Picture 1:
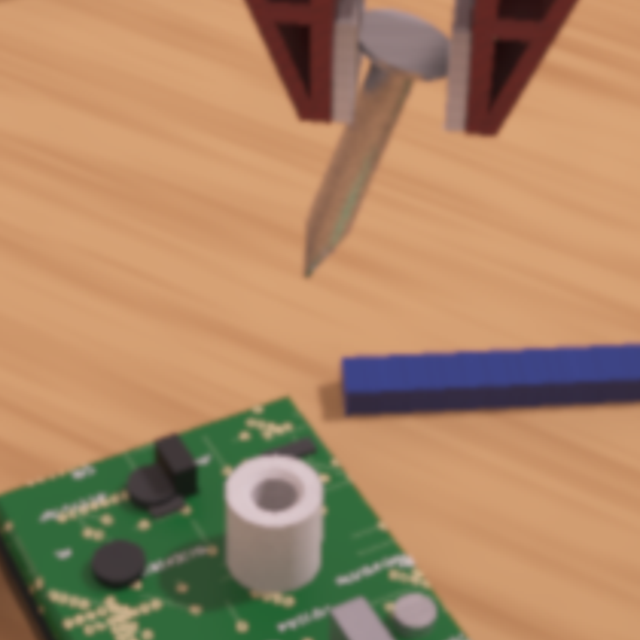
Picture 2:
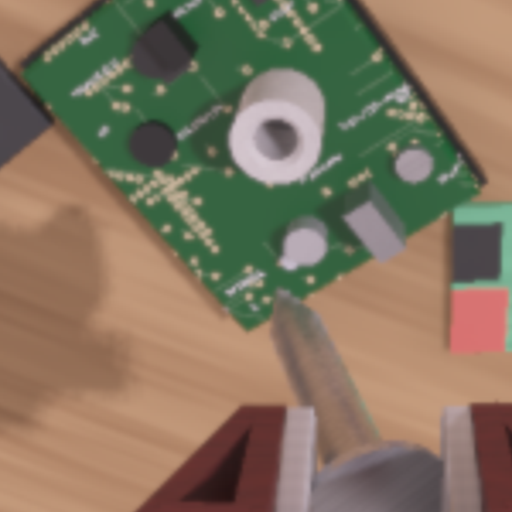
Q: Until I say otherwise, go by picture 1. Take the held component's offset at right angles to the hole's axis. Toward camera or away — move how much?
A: 1.4 mm away from the camera.
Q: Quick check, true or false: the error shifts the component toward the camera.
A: True
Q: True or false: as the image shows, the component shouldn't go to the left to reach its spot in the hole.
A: False
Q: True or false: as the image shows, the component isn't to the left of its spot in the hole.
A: True
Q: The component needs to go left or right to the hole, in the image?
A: Left
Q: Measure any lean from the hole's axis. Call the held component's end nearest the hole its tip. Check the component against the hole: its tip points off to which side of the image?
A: Left
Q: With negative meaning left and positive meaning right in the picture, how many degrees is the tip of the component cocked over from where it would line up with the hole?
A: -17°
